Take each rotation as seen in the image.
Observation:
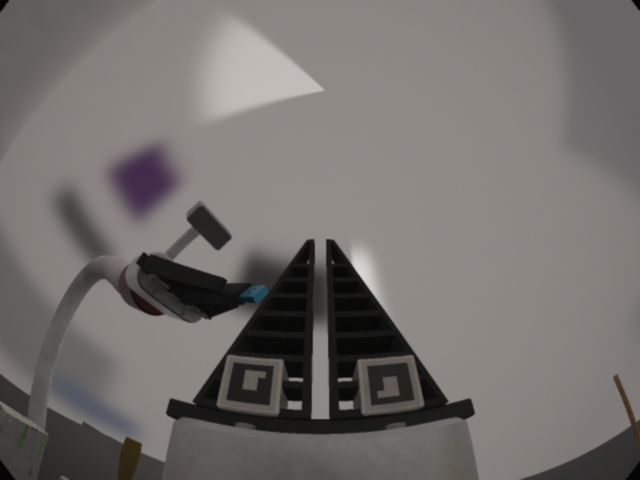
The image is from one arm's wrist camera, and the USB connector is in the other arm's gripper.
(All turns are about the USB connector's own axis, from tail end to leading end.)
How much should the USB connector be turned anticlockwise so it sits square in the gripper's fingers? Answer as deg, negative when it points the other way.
27
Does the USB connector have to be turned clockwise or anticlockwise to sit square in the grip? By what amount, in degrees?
anticlockwise, 27°
